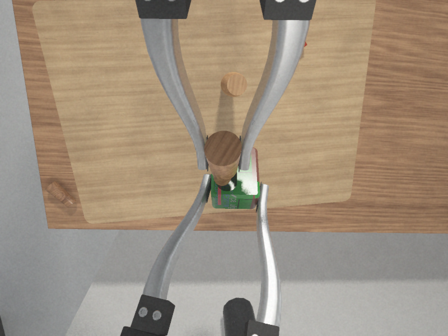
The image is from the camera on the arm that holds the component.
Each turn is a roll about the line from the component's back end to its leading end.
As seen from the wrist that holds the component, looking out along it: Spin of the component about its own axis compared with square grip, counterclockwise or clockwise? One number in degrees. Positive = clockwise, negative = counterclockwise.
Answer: 27.7
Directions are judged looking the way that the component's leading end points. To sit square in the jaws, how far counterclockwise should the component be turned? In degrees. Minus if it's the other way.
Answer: 27.7
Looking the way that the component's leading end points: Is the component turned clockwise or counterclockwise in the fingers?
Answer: clockwise
